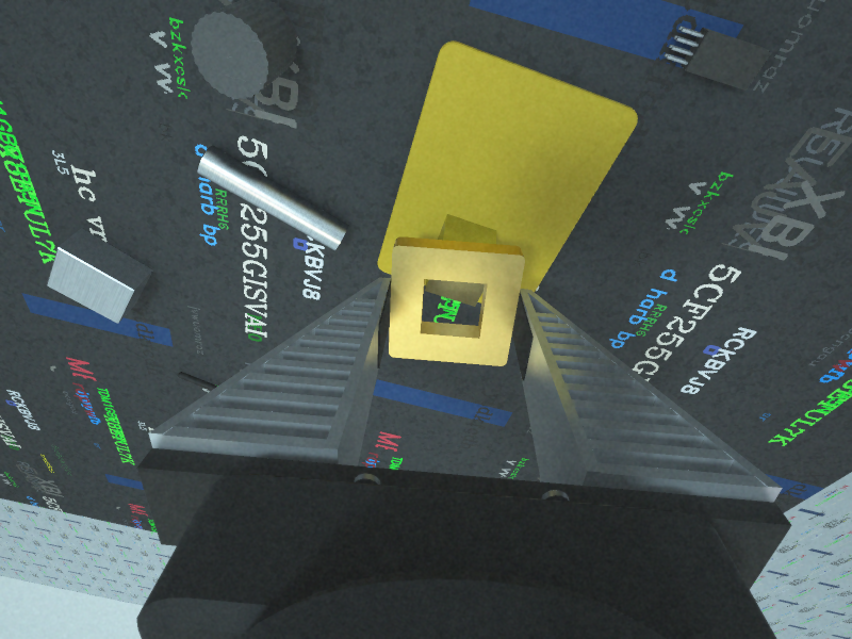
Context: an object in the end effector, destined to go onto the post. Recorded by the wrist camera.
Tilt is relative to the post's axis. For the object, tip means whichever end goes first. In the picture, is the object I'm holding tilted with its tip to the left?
Yes
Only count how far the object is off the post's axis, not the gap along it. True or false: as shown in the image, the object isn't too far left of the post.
False
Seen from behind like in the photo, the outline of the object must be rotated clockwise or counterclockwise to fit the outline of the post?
clockwise
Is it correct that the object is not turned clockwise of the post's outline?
Yes
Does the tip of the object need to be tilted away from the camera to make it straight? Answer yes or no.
no
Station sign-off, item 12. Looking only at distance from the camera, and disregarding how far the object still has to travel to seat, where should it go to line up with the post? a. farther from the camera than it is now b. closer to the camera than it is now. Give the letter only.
b
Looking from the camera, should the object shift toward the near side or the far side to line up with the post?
Near side
